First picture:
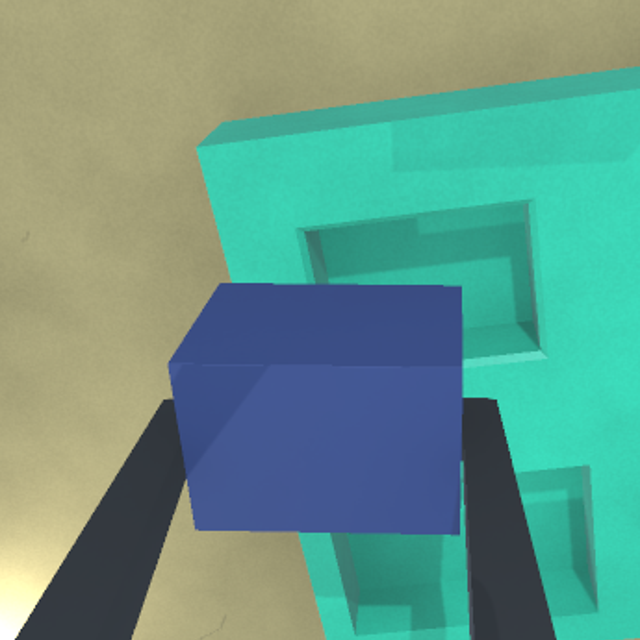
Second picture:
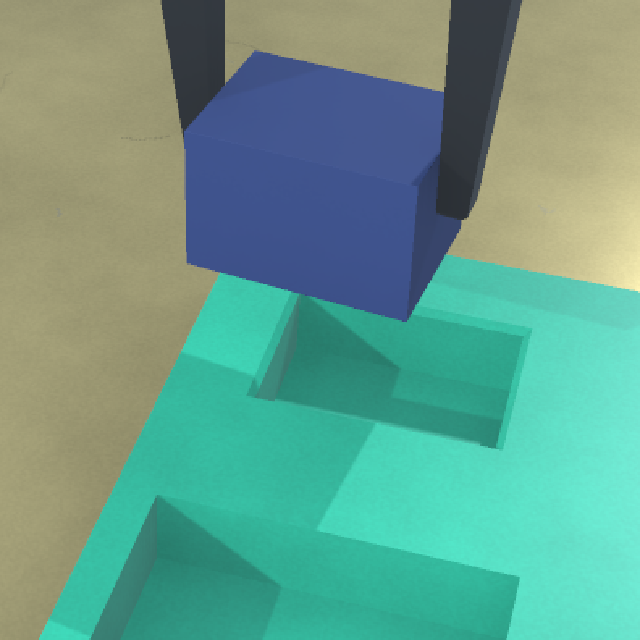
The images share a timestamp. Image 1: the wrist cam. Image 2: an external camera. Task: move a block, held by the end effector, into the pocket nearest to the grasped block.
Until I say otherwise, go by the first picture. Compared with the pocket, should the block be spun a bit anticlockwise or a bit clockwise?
anticlockwise
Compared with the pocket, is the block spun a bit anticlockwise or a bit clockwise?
clockwise
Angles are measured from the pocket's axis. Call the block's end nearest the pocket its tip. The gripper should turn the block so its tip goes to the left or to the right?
So the tip goes to the left.
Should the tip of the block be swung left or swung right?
It should be swung left.
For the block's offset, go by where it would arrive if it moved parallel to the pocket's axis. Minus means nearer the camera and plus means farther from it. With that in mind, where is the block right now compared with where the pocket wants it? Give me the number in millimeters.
+3.5 mm
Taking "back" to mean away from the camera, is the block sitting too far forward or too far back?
too far back
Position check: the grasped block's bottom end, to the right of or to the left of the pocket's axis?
Left
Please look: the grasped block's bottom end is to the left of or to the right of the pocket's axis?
Left
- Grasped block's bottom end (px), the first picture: (344, 360)
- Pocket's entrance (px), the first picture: (426, 296)
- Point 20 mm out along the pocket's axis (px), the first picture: (425, 343)
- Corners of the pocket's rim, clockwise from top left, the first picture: (303, 233), (529, 205), (541, 353), (334, 377)
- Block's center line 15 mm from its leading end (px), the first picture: (332, 407)
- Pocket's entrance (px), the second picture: (393, 361)
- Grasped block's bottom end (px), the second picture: (325, 246)
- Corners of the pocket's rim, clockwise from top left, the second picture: (300, 286), (524, 331), (496, 443), (255, 392)
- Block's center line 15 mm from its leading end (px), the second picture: (328, 176)
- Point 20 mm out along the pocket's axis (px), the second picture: (402, 275)
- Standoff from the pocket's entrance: 23.1 mm
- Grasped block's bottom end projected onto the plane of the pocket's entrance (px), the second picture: (317, 345)
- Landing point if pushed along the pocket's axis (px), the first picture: (355, 303)
